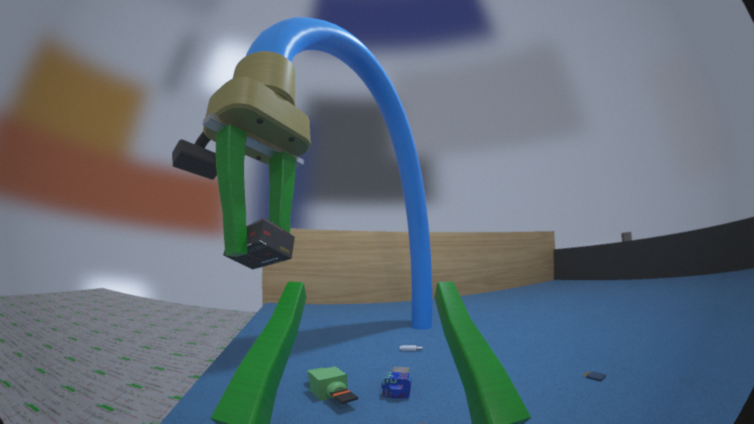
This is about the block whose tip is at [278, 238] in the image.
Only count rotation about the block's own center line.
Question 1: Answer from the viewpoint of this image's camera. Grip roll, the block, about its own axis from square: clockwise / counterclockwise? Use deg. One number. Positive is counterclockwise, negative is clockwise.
-20

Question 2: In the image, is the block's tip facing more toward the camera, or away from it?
toward

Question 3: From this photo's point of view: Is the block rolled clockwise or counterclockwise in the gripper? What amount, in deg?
clockwise, 20 degrees
